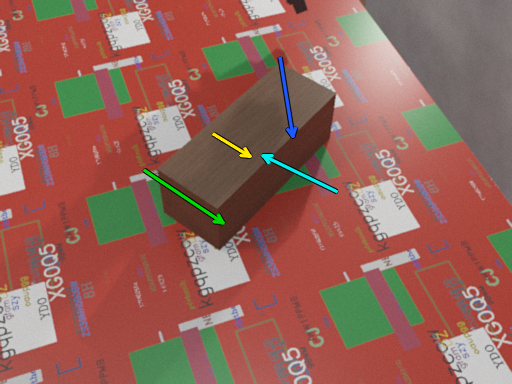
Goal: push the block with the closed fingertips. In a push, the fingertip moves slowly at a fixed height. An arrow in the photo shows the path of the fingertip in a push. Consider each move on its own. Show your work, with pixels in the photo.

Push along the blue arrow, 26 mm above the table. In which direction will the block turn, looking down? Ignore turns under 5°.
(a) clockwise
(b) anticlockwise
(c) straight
Center of mass: [250, 152]
Path: [280, 57] to [292, 136]
Looking along the push, its line passes 39 mm left of the center of mass.
Pushing on the left turns it clockwise.
Answer: a

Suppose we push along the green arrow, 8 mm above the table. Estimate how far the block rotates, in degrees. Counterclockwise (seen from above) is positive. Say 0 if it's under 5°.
Center of mass: [250, 152]
Path: [144, 170] to [222, 222]
Looking along the push, its line passes 61 mm right of the center of mass.
Pushing on the right turns it counterclockwise.
Answer: 32
